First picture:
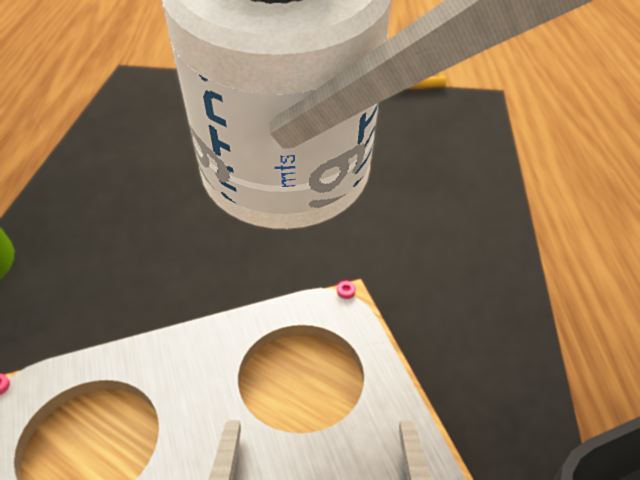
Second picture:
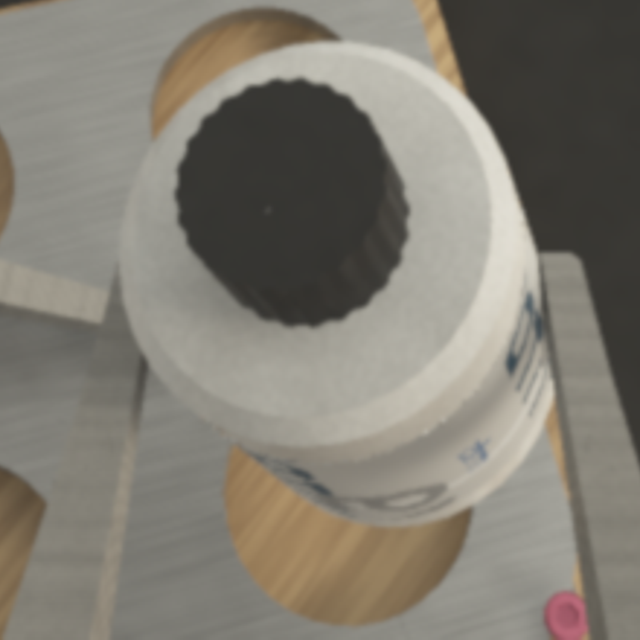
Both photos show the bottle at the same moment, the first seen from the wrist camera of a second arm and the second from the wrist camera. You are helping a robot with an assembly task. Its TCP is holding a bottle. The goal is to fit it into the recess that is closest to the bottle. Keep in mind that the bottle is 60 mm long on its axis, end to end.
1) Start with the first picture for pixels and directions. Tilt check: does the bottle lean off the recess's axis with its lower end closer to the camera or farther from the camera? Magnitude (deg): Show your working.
If it were straight, the bottle would be seen about 54° from end-on
It's seen about 42° from end-on
Its upper end leans 54 - 42 = 12° closer to the camera, so its lower end points farther from the camera
Answer: 12 degrees farther
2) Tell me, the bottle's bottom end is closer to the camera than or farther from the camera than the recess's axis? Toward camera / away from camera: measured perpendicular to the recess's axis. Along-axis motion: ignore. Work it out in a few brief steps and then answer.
Lower end at [285, 166], recess at [301, 374]
Gap along the axis ≈ 76.8 mm
Pushed straight in, it lands at [292, 360]
Its miss has a component of 15.0 px farther from the camera
Scale that way ≈ 2.66 px/mm
Offset = 15.0 / 2.66 = 5.6 mm
Answer: Farther
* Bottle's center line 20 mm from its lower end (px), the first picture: [282, 99]
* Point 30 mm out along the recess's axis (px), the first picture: [299, 313]
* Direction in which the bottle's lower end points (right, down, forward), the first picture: [-0.02, 0.57, 0.82]
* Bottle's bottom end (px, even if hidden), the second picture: [397, 351]
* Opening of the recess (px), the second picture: [348, 484]
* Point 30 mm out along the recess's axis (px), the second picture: [348, 447]
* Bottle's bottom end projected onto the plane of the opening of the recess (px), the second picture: [384, 468]
